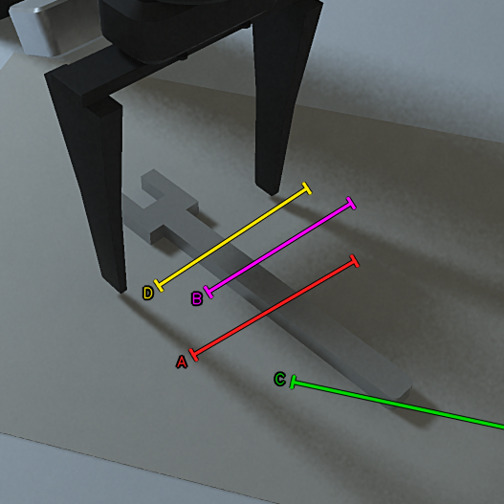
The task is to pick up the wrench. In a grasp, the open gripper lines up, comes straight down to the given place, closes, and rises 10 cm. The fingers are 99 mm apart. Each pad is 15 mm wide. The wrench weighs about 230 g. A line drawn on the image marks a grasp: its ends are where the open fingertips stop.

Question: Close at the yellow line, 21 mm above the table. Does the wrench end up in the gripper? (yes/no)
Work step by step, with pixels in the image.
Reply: Open fingertips: (158, 285) and (306, 188)
Way in: clear.
Between the pads: nothing. They close 12 mm short of it.
Answer: no
